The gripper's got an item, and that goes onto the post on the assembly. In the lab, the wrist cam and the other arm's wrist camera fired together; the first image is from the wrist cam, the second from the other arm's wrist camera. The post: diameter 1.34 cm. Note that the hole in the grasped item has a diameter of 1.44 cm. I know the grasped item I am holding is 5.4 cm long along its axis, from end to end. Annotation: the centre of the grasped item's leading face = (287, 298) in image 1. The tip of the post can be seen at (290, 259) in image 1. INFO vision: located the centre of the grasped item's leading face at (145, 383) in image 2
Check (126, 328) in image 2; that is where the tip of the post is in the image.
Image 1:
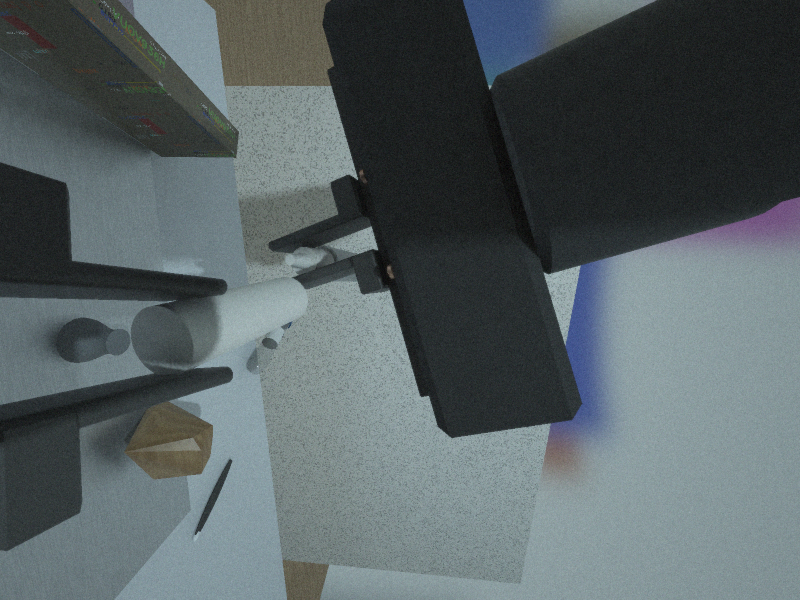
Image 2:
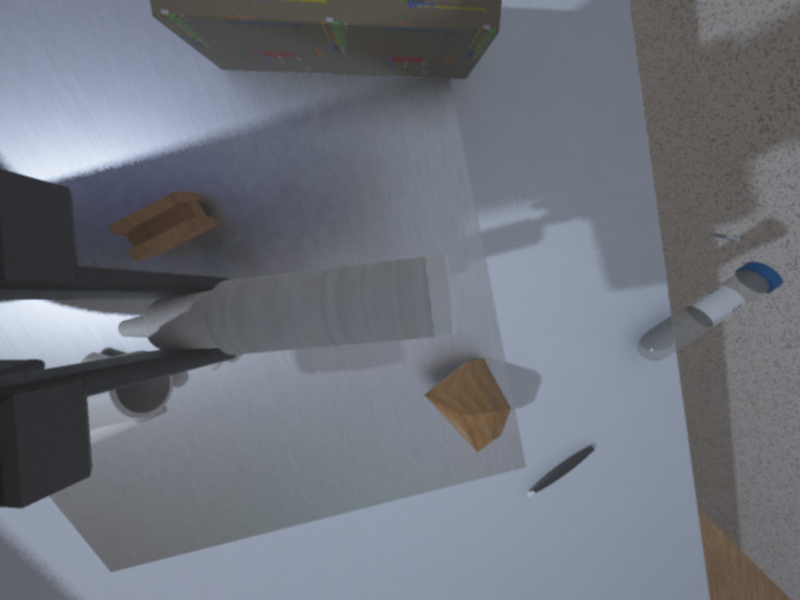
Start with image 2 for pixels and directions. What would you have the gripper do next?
Swing the item's tail end 7° toward the top of the picture and 3° toward the viewer, pivoting on its leading end. Shift the item 1.37 cm toward the top of the picture and 0.60 cm toward the viewer. Then push it straight on.
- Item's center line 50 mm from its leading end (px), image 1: (175, 337)
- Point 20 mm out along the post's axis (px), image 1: (257, 255)
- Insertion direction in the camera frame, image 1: [0.20, -0.06, 0.98]
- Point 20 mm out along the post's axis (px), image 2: (54, 335)
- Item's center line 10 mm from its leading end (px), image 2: (112, 390)
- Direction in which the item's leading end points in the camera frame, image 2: [0.96, -0.23, -0.16]
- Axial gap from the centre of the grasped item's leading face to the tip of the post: 0.12 cm
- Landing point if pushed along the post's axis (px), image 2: (149, 383)
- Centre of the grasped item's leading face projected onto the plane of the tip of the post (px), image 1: (289, 298)
